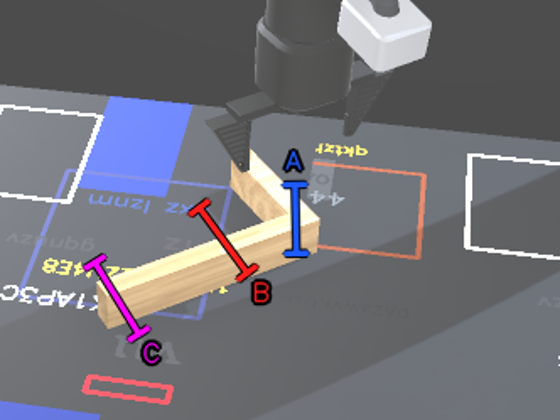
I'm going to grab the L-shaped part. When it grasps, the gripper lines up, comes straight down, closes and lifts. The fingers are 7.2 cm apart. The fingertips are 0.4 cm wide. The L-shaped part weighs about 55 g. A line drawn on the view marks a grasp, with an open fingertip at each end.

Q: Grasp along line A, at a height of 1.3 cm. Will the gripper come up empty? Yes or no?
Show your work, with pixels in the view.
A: Open fingertips: (296, 253) and (294, 184)
Way in: clear.
The fingers overlap it by 1.5 cm from their tips.
They meet a corner or a slope.
That's too steep for friction to hold.
Answer: Yes
